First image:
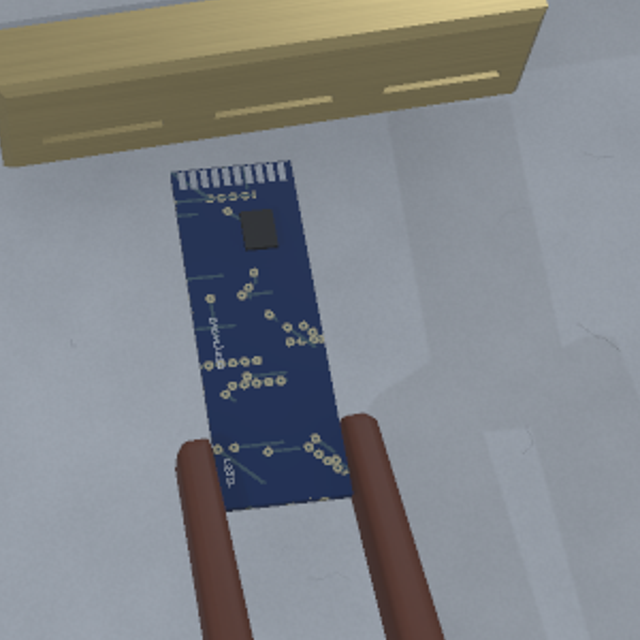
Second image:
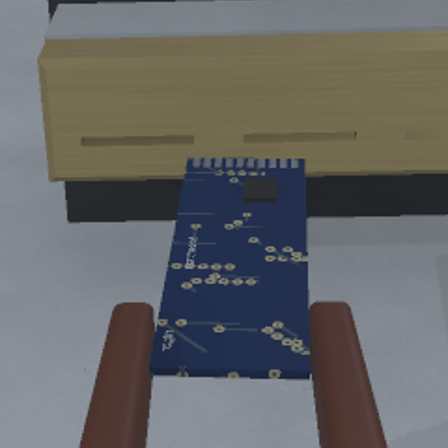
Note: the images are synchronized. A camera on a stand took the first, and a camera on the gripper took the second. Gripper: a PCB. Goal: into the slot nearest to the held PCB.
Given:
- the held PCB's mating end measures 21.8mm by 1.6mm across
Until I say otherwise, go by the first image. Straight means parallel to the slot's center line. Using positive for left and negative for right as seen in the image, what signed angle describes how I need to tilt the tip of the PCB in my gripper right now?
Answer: 3°

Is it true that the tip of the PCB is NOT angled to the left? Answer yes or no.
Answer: yes

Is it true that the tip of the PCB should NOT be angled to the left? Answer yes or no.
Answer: no

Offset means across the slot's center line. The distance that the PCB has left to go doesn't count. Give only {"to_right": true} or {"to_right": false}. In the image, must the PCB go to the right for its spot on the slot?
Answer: {"to_right": true}

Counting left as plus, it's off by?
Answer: 10.4 mm

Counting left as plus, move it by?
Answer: -10.4 mm

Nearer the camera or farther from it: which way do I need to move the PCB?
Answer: Farther from it.

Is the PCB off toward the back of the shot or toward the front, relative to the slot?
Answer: Toward the front
